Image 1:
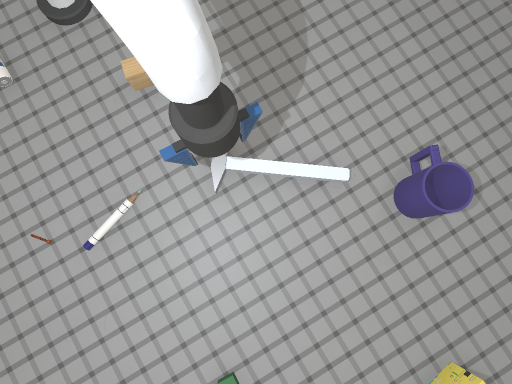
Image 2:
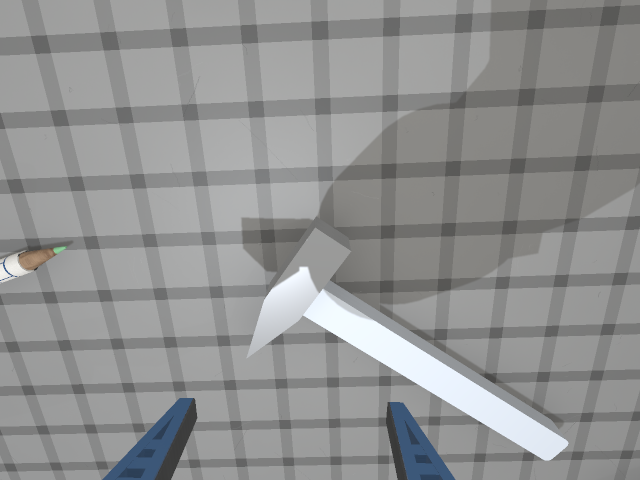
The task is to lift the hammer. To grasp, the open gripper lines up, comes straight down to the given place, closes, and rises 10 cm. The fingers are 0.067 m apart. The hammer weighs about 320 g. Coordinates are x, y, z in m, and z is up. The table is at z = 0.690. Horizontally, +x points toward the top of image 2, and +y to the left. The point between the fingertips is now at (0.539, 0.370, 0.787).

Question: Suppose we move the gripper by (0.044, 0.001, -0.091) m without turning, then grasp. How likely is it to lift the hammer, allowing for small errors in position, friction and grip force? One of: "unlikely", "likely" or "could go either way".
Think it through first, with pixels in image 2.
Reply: Open fingertips: (241, 219) and (362, 221)
Their height above the table: 0.006 m
Way in: clear.
The fingers overlap it by 0.017 m from their tips.
They meet a corner or a slope.
That's too steep for friction to hold.
Answer: unlikely

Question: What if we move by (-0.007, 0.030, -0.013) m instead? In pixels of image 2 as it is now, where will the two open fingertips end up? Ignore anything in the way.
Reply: (133, 397) and (303, 400)

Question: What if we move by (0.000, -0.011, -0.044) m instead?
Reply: (250, 337) and (393, 340)

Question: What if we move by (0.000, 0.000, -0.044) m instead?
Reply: (228, 336) and (371, 339)

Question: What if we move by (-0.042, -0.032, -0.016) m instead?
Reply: (293, 459) and (449, 462)
